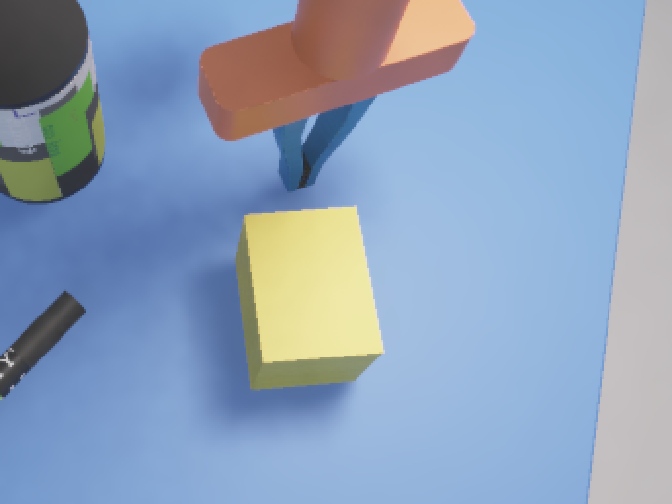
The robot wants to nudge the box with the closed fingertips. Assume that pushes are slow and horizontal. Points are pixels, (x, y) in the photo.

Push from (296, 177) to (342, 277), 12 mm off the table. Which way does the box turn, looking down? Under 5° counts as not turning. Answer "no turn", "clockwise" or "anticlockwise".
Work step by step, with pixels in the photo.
In the photo, it goes mostly down.
The center of mass is at (301, 301). Projected to the push's height, it's at (296, 311).
The push's line passes right of the center of mass.
Pushing down, right of the center of mass, turns it clockwise.
Answer: clockwise
